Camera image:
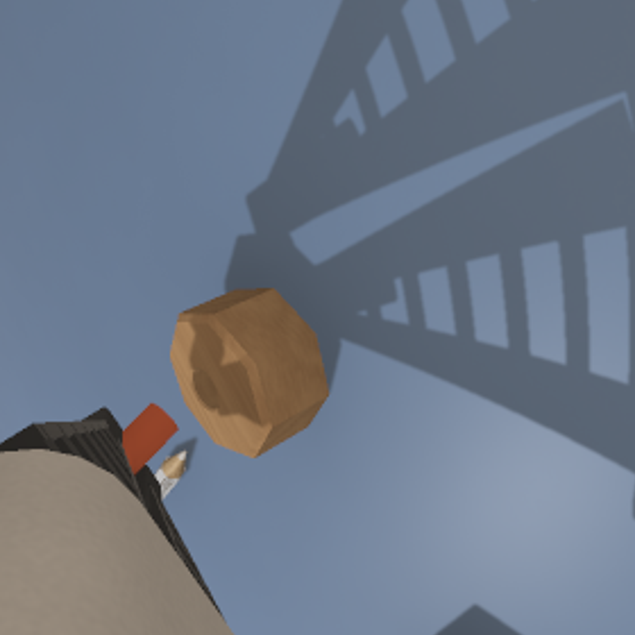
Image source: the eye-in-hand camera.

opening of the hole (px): [204, 389]
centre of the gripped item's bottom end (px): [164, 416]
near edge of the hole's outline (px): [213, 384]
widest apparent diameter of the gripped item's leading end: 39 px
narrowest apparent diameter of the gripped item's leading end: 8 px
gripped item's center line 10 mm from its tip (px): [136, 445]

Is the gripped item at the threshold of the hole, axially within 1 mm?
no
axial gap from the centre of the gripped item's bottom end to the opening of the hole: 1.14 cm
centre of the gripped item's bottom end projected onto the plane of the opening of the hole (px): [201, 397]
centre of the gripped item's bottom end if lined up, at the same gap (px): [166, 408]

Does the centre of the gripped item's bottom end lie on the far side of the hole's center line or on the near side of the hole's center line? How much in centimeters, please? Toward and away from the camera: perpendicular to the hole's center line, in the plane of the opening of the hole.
far side, 0.34 cm

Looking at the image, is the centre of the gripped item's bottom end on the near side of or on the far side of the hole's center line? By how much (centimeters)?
far side, 0.34 cm

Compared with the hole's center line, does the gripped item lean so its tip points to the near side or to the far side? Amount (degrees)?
near side, 9°

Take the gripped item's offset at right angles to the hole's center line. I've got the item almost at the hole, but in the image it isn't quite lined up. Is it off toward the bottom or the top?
bottom

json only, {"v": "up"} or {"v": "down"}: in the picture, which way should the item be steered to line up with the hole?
{"v": "up"}

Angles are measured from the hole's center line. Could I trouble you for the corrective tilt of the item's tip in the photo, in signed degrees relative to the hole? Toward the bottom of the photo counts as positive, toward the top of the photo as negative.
+18°
